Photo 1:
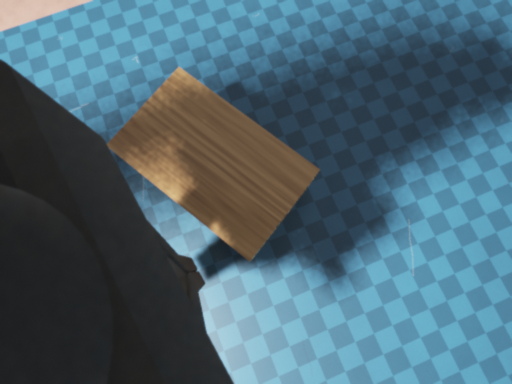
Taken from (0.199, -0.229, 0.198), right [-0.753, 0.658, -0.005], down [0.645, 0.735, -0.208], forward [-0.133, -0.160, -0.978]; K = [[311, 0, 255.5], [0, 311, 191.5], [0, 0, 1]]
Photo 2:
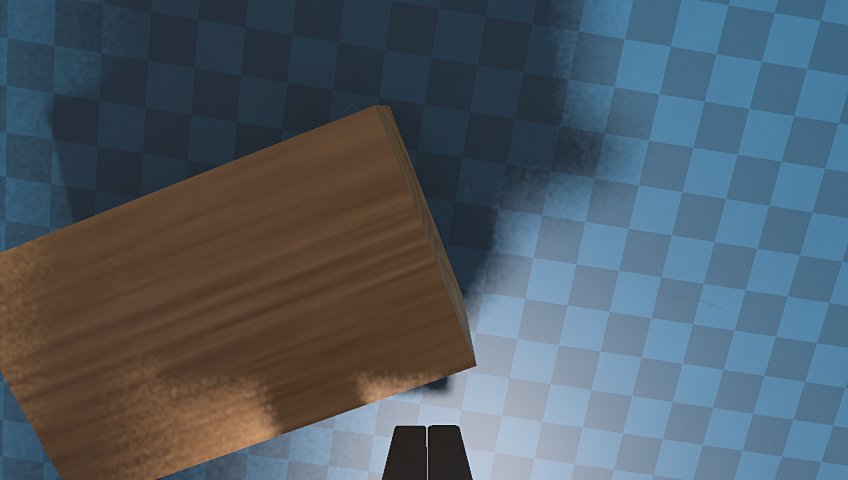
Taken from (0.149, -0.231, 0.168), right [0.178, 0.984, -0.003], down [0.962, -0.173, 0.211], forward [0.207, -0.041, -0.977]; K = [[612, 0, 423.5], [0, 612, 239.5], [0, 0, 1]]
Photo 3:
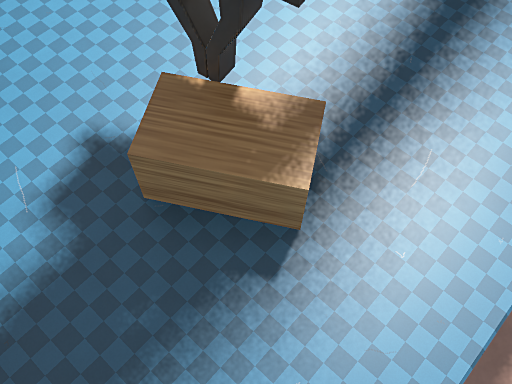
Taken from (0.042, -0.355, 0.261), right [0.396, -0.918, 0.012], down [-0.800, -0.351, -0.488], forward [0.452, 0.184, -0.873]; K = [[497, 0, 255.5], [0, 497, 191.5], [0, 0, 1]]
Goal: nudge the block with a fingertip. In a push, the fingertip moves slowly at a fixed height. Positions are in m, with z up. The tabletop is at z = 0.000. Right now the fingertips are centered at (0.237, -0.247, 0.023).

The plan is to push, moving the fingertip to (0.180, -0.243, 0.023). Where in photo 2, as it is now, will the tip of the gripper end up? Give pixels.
(398, 248)

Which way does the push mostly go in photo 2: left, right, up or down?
up

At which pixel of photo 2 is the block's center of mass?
(247, 288)

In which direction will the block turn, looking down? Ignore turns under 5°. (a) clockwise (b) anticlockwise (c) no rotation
b
